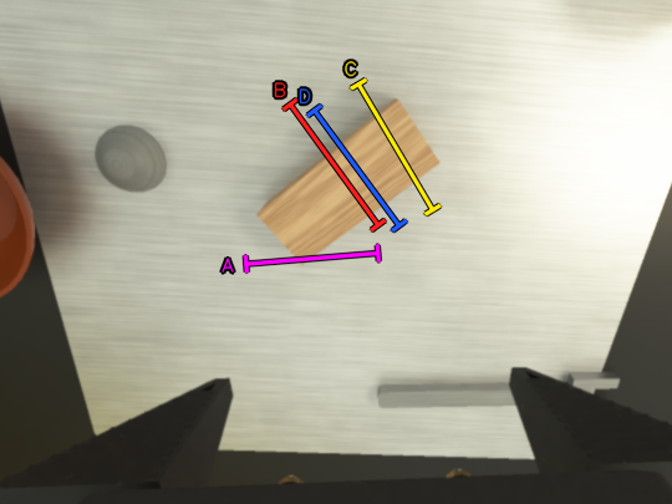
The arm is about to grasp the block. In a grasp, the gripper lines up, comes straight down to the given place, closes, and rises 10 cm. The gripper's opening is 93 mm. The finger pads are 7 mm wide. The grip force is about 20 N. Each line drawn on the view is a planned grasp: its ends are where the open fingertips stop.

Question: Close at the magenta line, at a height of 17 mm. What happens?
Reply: It slips out as the fingers close.
